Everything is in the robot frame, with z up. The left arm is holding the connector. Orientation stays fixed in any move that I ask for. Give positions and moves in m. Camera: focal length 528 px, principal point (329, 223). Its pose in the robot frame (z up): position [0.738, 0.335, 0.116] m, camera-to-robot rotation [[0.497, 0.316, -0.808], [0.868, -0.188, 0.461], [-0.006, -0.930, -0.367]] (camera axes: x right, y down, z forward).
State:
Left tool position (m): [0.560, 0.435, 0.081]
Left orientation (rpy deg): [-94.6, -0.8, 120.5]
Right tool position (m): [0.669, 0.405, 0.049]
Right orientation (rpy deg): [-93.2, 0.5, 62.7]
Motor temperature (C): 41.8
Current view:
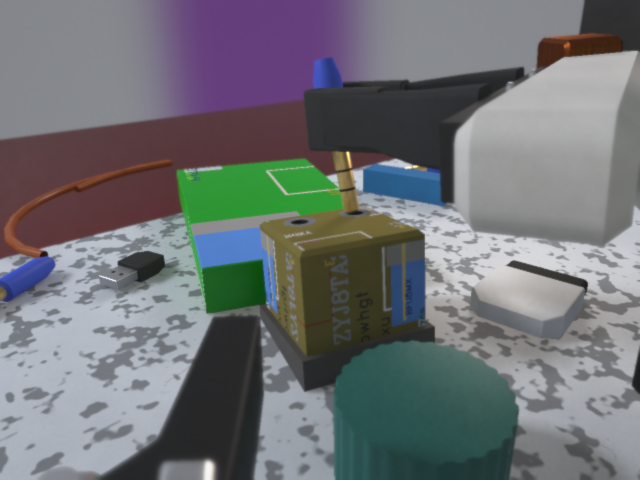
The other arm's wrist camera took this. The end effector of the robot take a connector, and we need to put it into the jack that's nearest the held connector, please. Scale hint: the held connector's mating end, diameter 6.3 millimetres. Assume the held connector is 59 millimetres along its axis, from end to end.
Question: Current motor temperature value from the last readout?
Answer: 41.8 C

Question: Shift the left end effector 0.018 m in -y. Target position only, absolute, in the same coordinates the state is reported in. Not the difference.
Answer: [0.560, 0.417, 0.081]
